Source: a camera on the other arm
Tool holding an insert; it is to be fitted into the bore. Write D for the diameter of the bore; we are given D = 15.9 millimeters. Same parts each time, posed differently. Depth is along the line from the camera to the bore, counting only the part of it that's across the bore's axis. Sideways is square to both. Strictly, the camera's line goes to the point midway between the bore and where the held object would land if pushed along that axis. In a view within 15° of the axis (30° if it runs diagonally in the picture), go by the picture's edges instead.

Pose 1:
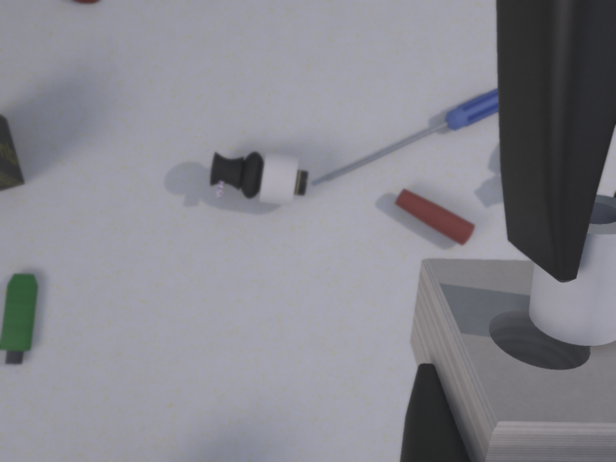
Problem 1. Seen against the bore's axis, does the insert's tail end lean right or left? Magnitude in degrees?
Left, 5°

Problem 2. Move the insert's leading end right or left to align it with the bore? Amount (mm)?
Left, 4.5 mm

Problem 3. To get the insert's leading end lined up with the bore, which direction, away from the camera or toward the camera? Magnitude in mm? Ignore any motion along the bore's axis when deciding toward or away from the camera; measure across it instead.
Toward, 7.8 mm
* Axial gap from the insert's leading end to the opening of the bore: 1.3 mm

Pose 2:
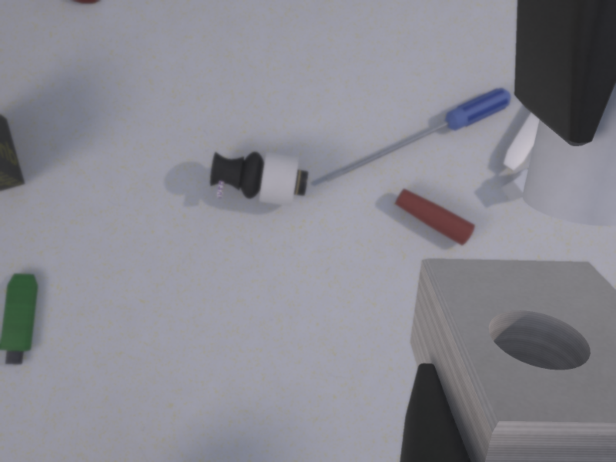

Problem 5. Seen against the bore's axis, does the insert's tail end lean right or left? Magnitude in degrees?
0°

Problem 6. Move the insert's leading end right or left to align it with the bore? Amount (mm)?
Left, 0.2 mm

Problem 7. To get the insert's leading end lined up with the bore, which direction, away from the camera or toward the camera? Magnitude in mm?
Away, 0.1 mm
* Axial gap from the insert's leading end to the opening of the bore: 24.4 mm

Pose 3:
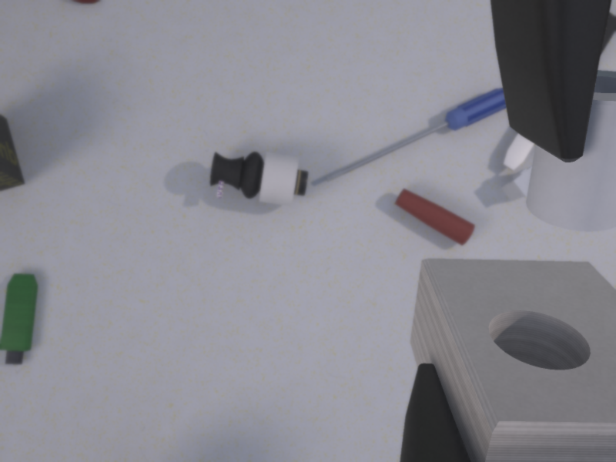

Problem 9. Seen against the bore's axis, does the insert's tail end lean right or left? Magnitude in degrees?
Left, 2°

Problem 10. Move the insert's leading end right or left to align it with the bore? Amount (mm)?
Left, 0.1 mm

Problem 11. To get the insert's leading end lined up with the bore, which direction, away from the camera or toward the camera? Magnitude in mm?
Toward, 9.3 mm
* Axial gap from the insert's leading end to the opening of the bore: 20.4 mm
